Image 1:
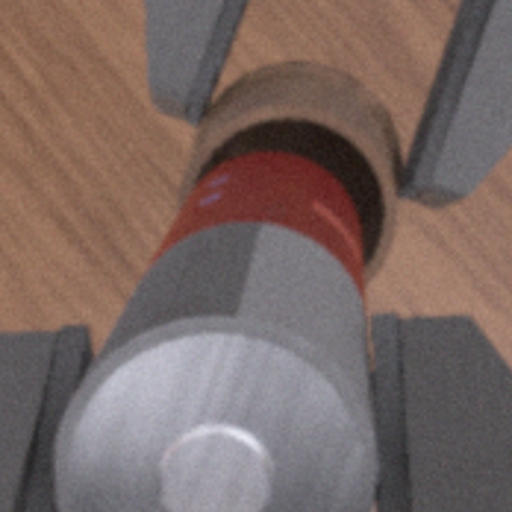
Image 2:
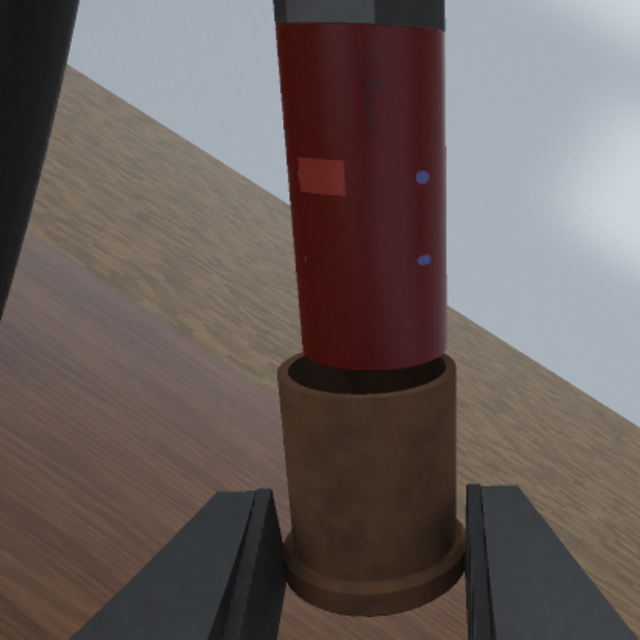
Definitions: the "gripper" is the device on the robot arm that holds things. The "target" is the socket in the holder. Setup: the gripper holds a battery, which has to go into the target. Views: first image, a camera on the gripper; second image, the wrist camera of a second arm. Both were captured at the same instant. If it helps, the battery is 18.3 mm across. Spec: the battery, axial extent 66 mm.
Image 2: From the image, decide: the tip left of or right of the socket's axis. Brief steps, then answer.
Tip at (376, 348), socket at (368, 366)
Gap along the axis ≈ 1.4 mm
Pushed straight in, it lands at (376, 359)
Its miss has a component of 8.6 px right
Scale that way ≈ 7.95 px/mm
Offset = 8.6 / 7.95 = 1.1 mm
Answer: right
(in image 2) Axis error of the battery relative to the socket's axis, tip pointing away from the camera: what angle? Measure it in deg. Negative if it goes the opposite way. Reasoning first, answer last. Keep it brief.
If it were straight, the battery would be seen about 73° from end-on
It's seen about 71° from end-on
Its back end leans 73 - 71 = 2° towards the camera, so its tip points away from the camera
Answer: 2
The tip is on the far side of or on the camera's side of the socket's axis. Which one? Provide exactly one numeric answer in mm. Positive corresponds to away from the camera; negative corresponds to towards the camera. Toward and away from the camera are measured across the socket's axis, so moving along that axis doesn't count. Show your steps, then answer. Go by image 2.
Image 2: tip at (376, 348), socket at (368, 366)
Image 1: tip at (269, 241), socket at (288, 213)
Let g be the gap along the axis, d the offset away from image 2's camera, and s the offset to the right in image 2
s ≈ 1.1 mm
In image 2 it looks 2.3 mm out along the axis: 0.95 g + 0.32 d = 2.3
In image 1 it looks 3.1 mm out along the axis: 0.21 g + 0.98 d - 0.07 s = 3.1
Solving: g = 1.4 mm, d = 2.9 mm
Answer: 2.9
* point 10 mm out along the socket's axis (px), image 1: (283, 234)
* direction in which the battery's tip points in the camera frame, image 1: [-0.10, -0.13, 0.99]
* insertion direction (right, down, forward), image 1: [-0.10, -0.15, 0.98]
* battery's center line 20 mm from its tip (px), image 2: (368, 188)
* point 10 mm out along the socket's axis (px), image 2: (364, 288)
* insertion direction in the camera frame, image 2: [-0.02, 0.93, 0.38]
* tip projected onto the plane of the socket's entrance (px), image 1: (270, 238)
